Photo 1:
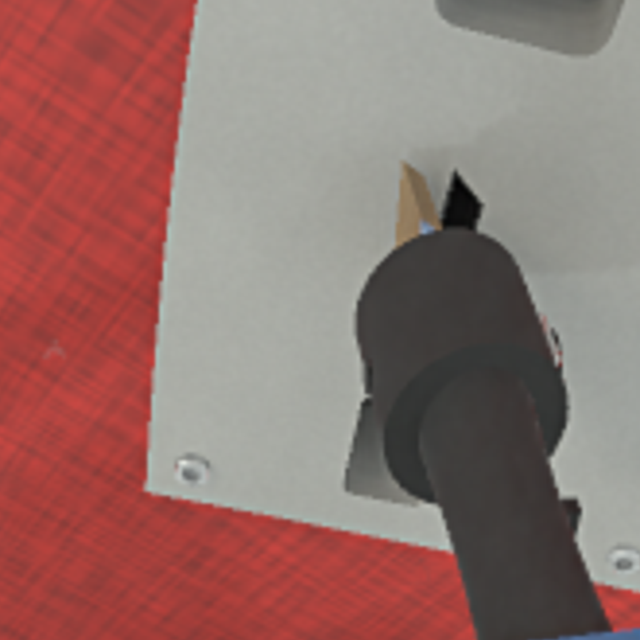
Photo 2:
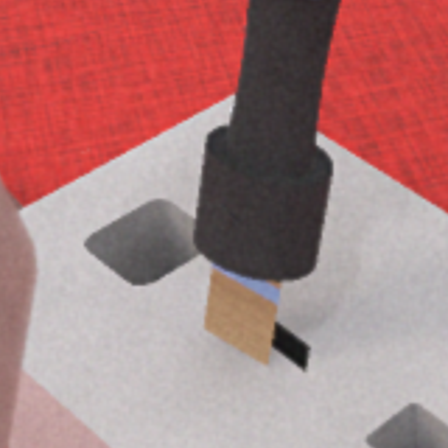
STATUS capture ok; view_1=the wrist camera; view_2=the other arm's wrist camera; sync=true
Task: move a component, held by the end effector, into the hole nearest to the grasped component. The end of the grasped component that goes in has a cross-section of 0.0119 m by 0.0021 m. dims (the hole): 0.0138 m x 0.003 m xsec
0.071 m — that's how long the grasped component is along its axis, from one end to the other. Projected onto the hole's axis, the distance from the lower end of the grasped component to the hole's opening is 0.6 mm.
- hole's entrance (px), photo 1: [453, 238]
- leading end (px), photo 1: [408, 209]
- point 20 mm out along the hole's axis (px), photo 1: [433, 367]
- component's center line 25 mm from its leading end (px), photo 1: [462, 385]
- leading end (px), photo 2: [240, 344]
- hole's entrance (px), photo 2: [279, 337]
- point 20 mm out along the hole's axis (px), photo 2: [266, 231]
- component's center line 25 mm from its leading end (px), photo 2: [264, 187]
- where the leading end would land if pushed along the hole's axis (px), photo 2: [240, 347]
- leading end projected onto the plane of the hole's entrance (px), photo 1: [409, 206]
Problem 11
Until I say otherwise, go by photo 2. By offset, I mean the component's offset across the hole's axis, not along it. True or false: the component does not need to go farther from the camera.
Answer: False
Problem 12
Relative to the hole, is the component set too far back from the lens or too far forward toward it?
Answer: Too far forward toward the lens, 0.8 mm.
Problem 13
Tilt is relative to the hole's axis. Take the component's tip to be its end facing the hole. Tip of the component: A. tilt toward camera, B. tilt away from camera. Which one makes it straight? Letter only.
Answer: B
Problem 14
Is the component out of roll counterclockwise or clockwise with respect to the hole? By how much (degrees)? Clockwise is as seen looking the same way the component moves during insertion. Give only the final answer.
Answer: 8 degrees counterclockwise
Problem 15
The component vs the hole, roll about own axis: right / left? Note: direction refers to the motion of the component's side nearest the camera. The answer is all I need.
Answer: right
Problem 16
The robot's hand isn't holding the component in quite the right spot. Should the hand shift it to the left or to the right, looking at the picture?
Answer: It should shift it to the right.
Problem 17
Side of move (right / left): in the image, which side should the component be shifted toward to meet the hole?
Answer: Right
